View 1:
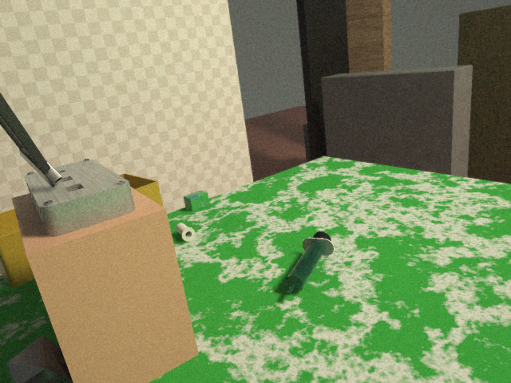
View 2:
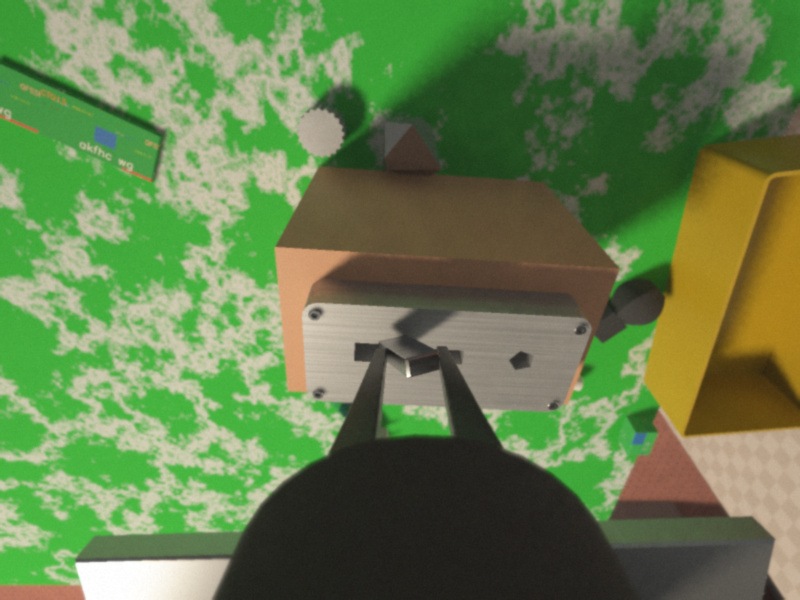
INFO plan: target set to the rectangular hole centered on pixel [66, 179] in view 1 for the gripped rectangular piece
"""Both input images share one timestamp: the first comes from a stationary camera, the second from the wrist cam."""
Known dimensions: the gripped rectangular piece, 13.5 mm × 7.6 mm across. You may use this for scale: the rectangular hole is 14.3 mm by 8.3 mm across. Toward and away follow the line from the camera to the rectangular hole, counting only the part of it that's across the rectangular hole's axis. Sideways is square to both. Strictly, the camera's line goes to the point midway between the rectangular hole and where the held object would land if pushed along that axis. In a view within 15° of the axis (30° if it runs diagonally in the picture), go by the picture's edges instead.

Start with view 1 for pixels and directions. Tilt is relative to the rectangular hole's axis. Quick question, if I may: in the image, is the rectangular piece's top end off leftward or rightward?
It is off 26° leftward.

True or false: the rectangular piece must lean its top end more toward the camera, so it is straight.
True

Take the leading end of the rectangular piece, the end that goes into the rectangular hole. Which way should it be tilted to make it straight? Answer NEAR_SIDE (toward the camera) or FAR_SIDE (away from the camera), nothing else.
FAR_SIDE

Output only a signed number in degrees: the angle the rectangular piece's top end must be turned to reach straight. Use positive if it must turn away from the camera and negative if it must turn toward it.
-20

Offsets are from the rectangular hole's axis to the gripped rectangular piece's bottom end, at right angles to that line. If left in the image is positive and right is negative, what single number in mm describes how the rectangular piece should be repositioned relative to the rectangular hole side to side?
-5.9 mm

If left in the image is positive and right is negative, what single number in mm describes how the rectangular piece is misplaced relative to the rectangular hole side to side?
+5.9 mm

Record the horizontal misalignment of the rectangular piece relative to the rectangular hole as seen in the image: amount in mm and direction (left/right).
5.9 mm left

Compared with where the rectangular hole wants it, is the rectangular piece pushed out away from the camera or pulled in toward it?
Pulled in
